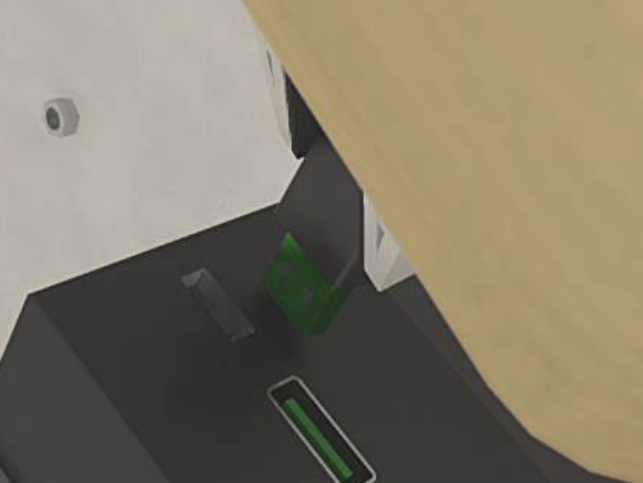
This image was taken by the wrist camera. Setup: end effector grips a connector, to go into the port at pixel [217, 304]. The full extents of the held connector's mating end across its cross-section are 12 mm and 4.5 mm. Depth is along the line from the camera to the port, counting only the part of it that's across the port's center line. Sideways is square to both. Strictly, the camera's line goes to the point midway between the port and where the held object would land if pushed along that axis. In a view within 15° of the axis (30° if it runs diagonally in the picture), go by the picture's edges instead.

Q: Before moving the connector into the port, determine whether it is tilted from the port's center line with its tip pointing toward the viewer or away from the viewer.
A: toward
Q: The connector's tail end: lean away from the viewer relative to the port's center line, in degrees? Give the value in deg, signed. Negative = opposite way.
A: 9.9
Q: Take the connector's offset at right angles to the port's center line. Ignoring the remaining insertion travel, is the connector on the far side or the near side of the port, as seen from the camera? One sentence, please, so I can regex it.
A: It is on the far side.
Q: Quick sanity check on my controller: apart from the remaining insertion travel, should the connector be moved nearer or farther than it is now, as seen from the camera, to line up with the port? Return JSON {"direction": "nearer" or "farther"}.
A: {"direction": "nearer"}
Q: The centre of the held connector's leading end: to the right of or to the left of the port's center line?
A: right
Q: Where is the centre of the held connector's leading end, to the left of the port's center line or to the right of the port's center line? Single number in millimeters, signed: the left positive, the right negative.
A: -9
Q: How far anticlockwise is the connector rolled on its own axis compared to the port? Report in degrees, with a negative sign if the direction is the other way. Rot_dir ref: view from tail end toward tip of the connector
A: -9.2
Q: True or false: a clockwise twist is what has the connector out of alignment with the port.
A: True
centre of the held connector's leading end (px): [291, 307]
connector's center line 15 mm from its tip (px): [336, 233]
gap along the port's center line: 2 mm
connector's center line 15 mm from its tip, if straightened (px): [334, 244]
